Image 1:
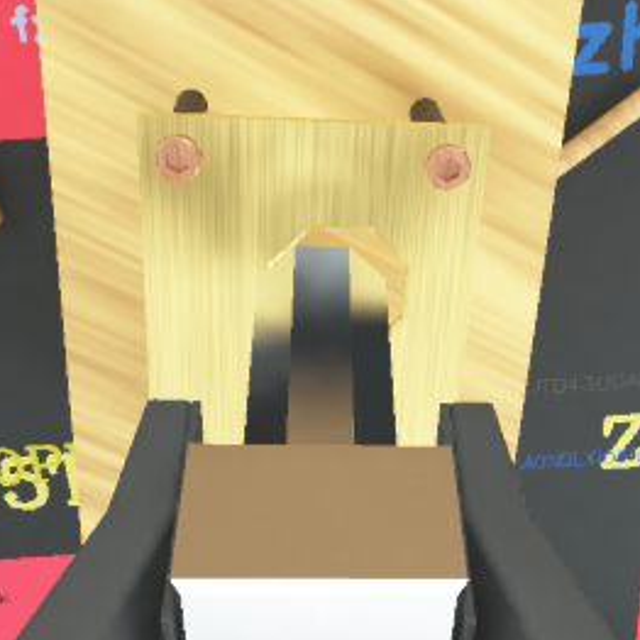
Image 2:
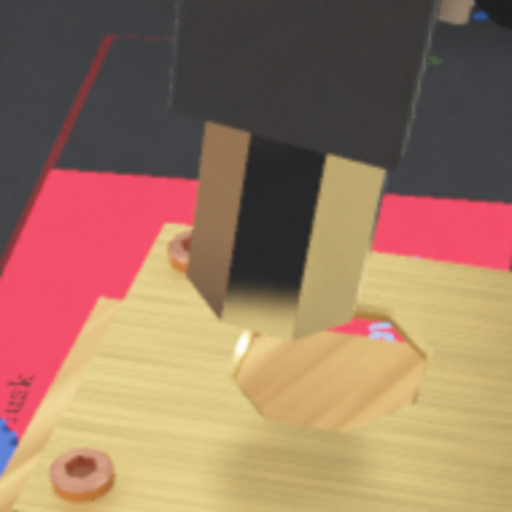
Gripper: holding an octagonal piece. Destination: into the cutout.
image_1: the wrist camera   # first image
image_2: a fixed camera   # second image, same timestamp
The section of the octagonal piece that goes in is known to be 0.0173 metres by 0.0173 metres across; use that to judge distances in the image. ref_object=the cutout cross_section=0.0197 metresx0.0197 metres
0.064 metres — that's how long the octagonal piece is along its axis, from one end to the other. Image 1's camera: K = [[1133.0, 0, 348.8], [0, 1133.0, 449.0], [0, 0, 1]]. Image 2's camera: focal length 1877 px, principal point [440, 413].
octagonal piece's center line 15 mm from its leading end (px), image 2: [296, 168]
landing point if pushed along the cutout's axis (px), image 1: [318, 263]

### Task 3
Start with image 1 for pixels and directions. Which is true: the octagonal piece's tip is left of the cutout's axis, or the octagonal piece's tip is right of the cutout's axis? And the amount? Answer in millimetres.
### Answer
left, 2.6 mm
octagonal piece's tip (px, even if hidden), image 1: [321, 298]
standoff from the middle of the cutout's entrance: 12.8 mm

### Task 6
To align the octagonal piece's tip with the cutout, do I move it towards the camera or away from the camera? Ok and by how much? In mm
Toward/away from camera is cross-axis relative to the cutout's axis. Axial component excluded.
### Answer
away, 4.9 mm

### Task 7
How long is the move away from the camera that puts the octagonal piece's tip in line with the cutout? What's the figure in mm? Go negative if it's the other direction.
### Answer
4.9
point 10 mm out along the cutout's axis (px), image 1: [342, 320]
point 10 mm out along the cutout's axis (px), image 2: [327, 289]
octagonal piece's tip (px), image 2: [276, 280]
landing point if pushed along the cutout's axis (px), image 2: [281, 375]

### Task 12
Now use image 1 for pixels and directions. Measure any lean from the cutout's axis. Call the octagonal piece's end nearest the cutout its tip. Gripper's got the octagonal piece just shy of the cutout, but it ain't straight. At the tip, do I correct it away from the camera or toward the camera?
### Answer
Away

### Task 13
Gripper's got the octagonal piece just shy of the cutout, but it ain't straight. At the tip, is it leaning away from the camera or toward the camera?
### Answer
Toward
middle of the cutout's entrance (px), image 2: [330, 361]
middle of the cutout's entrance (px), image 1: [339, 292]

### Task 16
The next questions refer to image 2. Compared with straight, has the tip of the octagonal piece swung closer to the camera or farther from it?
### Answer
farther

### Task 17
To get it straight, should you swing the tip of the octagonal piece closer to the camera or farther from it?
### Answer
closer
